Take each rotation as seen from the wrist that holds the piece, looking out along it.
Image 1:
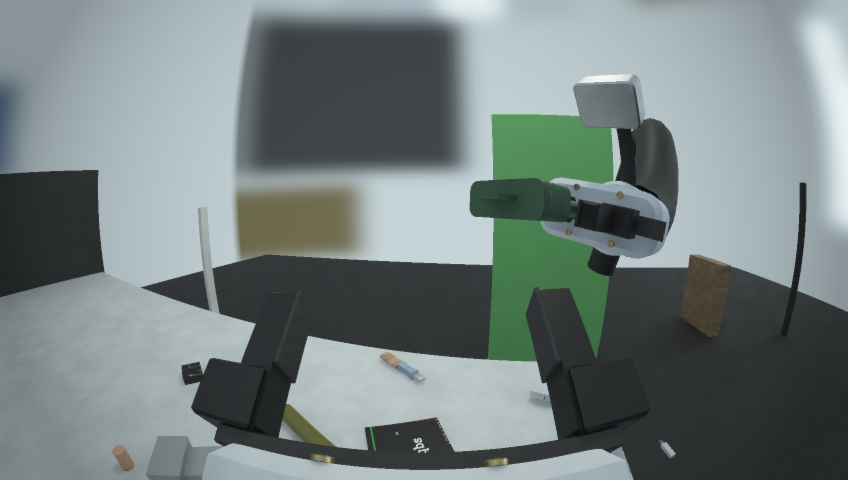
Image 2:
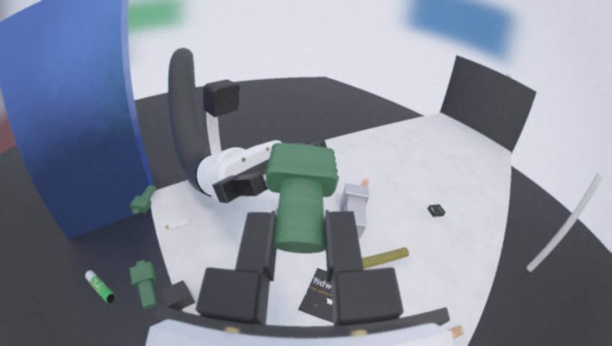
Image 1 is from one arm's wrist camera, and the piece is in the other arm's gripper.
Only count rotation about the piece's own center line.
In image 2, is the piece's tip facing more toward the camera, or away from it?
Away
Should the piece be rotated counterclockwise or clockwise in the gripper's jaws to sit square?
Counterclockwise
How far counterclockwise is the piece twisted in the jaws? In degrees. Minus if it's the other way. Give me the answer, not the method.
-9
